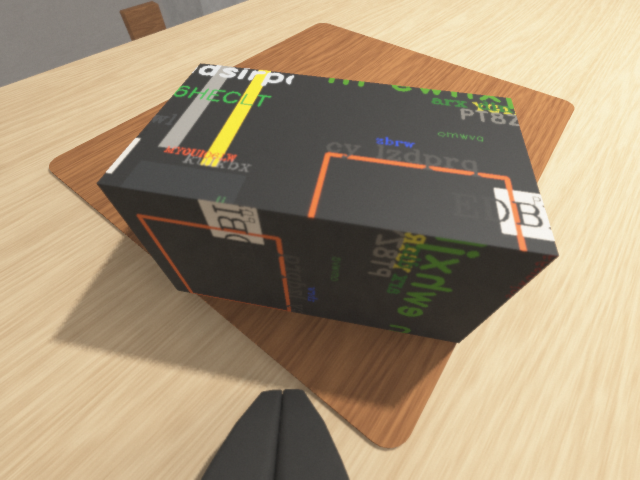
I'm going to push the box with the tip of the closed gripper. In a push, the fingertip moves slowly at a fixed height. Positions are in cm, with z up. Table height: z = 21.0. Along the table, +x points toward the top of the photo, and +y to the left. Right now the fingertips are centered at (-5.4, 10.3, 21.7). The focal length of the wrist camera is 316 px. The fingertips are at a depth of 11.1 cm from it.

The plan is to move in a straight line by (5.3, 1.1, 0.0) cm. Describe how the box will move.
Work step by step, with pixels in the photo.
The push goes from (283, 396) to (266, 265).
In the photo, it goes mostly up.
The center of mass is at (329, 202). Projected to the push's height, it's at (327, 239).
The push's line passes left of the center of mass.
Pushing up, left of the center of mass, turns it clockwise.
Answer: It slides, and turns clockwise by about 15° (seen from above).
